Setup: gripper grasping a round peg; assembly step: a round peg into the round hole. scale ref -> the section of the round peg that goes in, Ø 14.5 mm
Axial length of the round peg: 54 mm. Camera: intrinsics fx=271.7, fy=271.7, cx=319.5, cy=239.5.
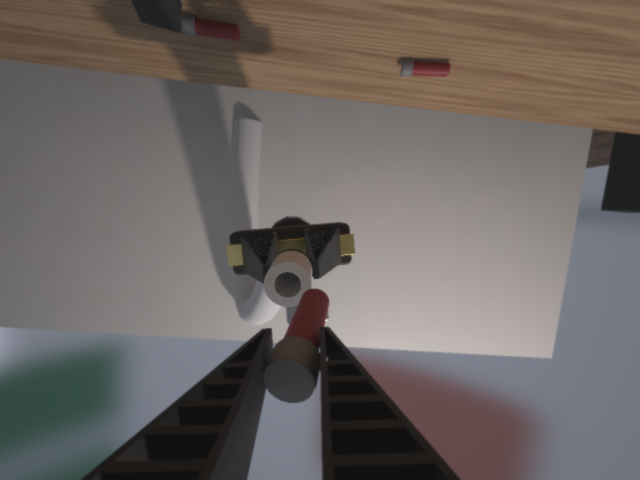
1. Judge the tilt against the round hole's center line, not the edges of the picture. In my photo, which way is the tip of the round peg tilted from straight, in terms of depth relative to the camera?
Toward the camera
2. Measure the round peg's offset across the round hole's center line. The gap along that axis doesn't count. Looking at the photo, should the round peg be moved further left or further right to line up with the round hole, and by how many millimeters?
Further left, 16 mm
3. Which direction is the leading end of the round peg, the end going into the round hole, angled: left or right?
right
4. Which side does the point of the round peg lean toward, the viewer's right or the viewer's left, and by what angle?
The viewer's right, 8°
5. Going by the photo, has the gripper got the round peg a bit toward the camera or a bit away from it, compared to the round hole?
A bit away from the camera, 1 mm.
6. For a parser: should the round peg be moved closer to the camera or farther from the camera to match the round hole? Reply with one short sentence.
It should be moved closer to the camera.
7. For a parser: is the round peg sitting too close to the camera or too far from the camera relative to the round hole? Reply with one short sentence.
It is too far from the camera.
